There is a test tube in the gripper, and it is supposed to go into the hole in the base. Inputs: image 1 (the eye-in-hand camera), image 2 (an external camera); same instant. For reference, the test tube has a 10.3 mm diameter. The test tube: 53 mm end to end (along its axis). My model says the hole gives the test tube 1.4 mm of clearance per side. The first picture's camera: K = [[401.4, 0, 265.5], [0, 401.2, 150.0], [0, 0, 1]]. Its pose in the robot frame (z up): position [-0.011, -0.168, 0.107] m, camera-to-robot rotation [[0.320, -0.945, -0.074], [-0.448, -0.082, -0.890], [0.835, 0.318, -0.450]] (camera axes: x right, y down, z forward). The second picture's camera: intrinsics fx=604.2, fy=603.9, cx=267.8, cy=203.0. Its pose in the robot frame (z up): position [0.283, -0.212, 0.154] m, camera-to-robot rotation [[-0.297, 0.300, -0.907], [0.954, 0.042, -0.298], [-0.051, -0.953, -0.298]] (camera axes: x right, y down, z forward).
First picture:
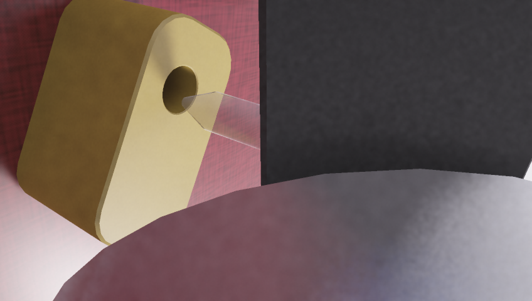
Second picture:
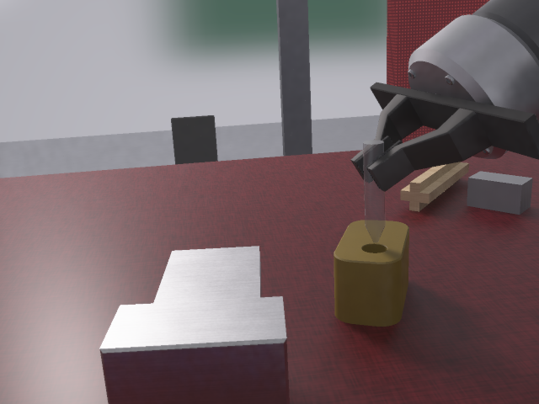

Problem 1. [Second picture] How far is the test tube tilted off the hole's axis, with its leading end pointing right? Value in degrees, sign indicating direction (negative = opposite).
1
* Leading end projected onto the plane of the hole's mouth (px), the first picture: [177, 99]

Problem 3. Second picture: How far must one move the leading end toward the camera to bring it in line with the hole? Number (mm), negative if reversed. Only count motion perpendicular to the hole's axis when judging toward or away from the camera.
3

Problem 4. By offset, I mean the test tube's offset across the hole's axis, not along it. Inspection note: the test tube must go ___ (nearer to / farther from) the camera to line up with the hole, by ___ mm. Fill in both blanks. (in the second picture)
Nearer to, 3 mm
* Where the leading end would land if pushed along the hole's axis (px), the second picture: [375, 246]
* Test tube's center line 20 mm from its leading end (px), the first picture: [247, 122]
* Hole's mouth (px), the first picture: [181, 90]
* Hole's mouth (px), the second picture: [374, 248]
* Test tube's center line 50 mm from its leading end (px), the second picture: [373, 148]
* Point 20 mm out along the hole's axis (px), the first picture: [241, 110]
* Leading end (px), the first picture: [184, 101]
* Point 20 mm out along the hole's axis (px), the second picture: [374, 211]

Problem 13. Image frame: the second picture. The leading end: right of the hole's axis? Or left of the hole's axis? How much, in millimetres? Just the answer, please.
Right, 1 mm

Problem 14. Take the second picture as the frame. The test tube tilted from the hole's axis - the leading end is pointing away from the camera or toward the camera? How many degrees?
Away, 1°

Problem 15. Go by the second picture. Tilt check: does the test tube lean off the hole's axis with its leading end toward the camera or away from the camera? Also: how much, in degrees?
Away, 1°
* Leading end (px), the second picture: [375, 241]
